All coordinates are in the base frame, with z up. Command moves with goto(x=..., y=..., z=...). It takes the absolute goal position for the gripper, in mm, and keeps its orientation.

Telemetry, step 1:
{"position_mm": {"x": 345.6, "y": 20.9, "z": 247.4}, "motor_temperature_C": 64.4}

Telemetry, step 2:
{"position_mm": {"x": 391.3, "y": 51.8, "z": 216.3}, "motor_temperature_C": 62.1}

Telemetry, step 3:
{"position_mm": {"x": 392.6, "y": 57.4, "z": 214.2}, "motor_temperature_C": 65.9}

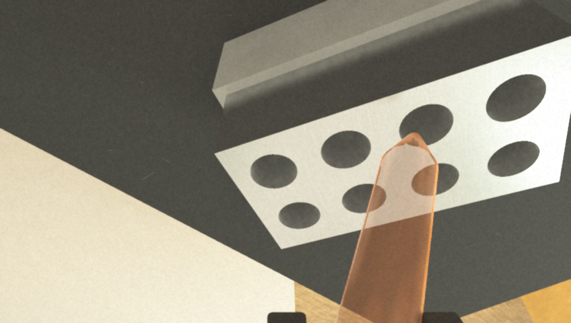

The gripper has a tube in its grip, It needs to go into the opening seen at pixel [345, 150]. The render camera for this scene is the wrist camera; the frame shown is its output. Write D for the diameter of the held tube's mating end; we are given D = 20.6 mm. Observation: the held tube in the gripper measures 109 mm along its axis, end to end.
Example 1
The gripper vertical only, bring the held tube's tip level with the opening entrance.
goto(x=392.6, y=57.4, z=196.1)
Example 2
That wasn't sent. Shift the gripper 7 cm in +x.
goto(x=462.6, y=57.4, z=214.2)
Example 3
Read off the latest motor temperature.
65.9 C
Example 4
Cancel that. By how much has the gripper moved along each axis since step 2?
{"x": 1.3, "y": 5.6, "z": -2.1}
